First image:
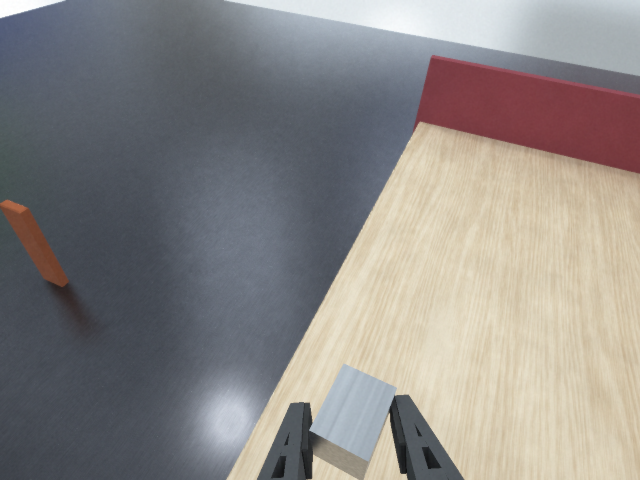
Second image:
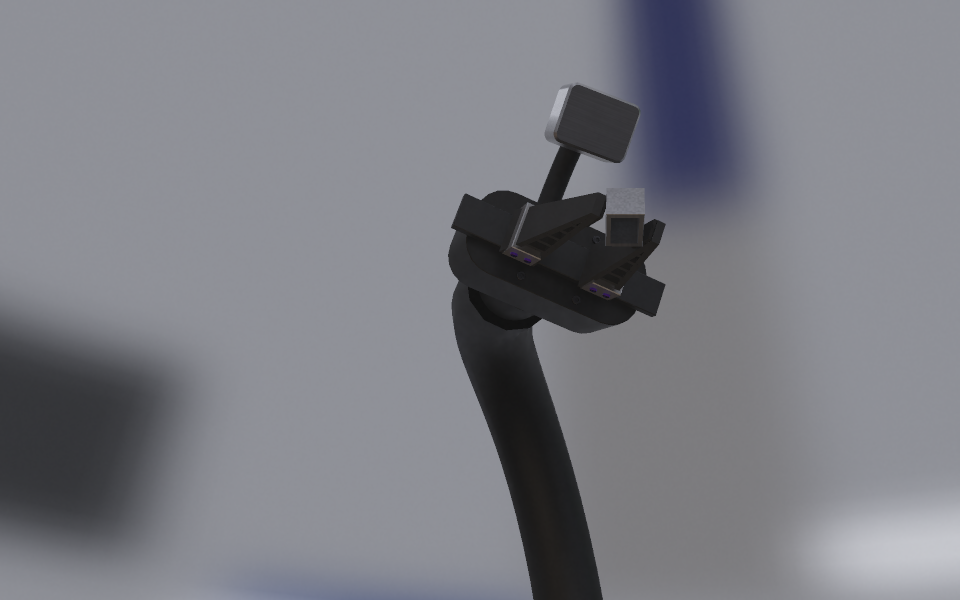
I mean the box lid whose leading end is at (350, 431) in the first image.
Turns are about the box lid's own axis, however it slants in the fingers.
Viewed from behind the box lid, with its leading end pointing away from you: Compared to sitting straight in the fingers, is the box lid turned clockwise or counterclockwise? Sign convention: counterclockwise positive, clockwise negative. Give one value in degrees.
-29

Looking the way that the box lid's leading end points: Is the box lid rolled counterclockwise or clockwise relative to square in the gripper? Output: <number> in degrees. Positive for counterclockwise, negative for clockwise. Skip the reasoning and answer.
-29

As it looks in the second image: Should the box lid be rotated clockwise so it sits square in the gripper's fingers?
yes
